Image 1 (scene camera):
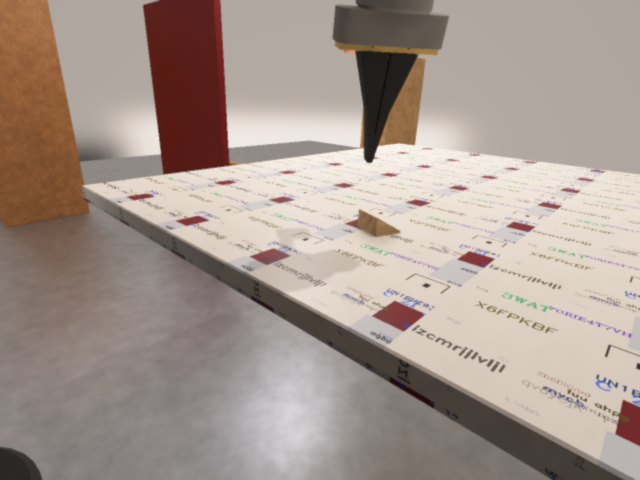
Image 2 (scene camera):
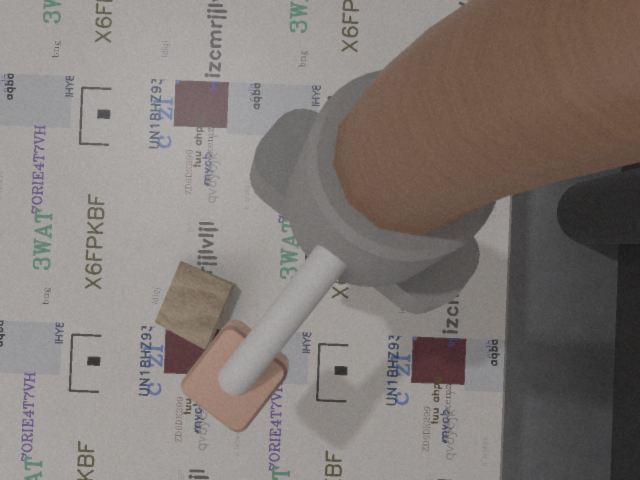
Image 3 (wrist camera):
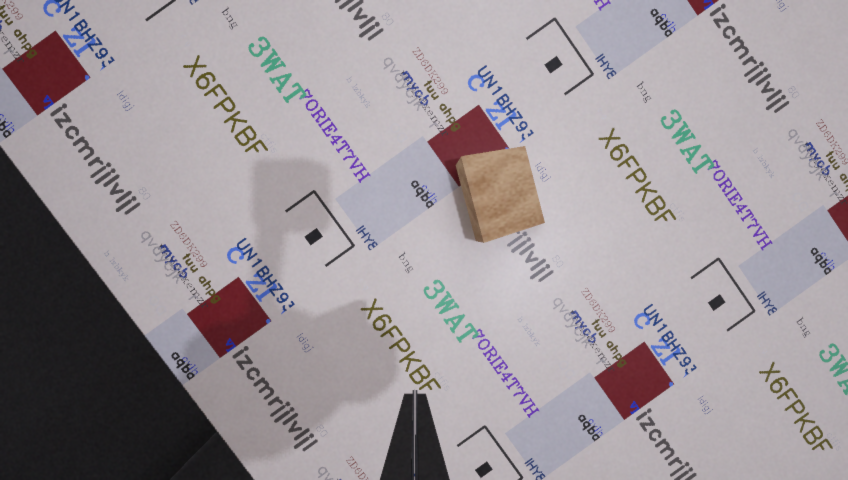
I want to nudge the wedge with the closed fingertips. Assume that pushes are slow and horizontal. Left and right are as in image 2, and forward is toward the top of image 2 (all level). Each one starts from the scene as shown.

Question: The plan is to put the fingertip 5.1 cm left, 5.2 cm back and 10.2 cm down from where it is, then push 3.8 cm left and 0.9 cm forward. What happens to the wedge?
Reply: It slides, and turns clockwise by about 30° (seen from above).

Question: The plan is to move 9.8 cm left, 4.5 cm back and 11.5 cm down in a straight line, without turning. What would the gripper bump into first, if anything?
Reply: The wedge

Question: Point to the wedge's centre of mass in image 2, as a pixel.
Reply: (201, 306)

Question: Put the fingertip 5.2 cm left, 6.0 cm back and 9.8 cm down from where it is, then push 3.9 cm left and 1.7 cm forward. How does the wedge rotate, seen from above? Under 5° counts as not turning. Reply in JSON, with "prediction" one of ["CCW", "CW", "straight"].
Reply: {"prediction": "CW"}

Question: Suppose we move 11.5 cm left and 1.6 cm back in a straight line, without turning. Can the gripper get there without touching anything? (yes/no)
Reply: yes

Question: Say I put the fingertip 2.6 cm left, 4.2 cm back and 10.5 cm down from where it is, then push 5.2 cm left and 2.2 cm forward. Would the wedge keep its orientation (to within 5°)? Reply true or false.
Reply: false
